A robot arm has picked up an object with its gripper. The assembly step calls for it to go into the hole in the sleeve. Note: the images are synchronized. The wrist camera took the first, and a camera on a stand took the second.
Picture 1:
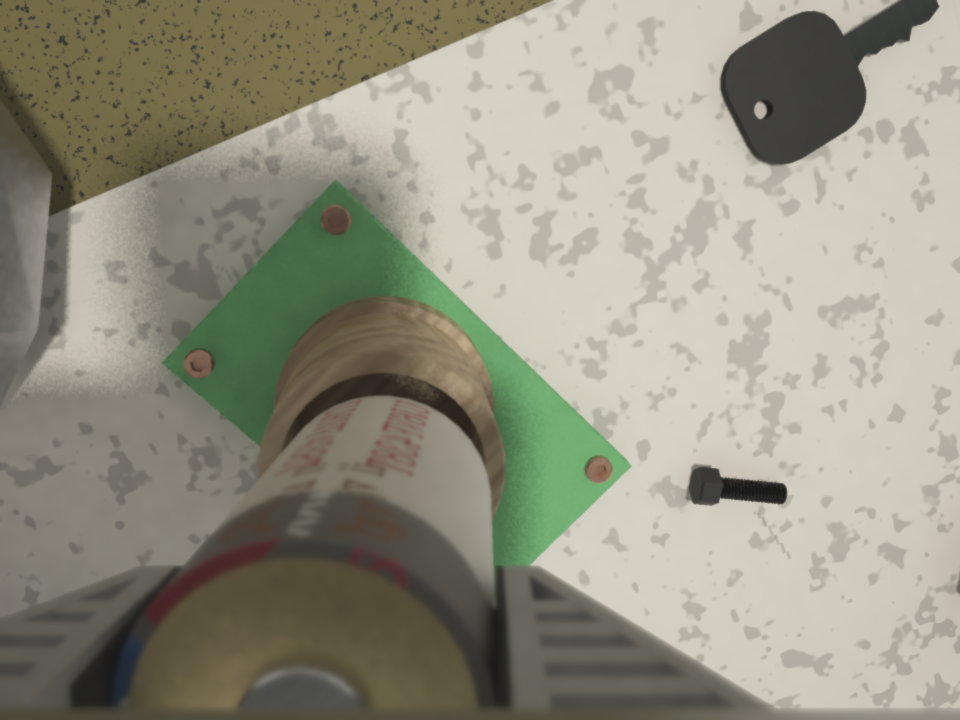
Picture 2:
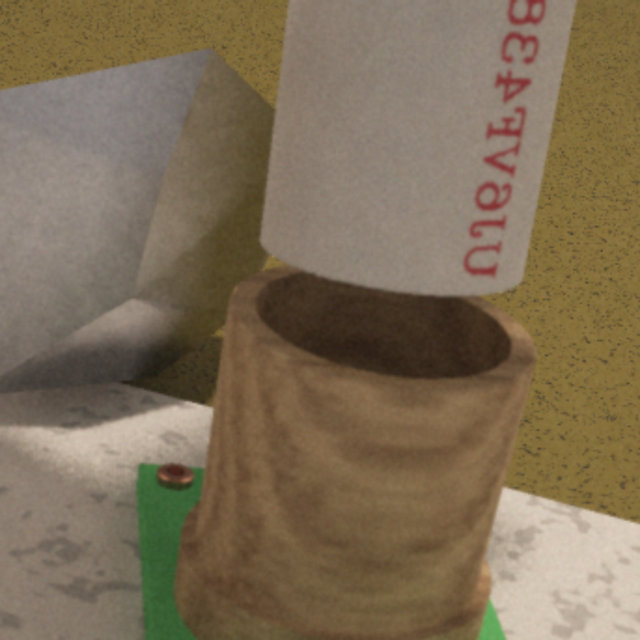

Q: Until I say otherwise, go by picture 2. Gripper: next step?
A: Swing the object's tail end 2° right and 7° toward the camera, pivoting on its tip. Shift the object 0.7 mm right and 1.2 mm away from the camera. Then guide it straight in.
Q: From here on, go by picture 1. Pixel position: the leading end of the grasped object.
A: (383, 501)
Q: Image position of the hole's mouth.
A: (383, 472)
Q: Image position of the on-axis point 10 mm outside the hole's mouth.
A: (382, 496)
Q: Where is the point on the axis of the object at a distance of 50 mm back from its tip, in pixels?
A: (326, 662)
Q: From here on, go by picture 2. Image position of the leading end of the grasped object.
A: (390, 259)
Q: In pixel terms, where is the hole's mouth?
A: (384, 321)
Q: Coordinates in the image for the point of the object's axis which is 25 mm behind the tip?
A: (423, 52)
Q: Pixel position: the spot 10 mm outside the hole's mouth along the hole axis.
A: (399, 247)
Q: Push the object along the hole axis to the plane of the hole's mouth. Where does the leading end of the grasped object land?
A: (378, 323)
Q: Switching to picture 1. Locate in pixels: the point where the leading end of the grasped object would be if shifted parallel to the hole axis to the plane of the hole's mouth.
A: (383, 480)
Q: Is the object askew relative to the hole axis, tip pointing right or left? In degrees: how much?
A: right, 6°
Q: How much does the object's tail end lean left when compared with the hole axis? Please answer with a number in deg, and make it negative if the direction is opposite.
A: 6
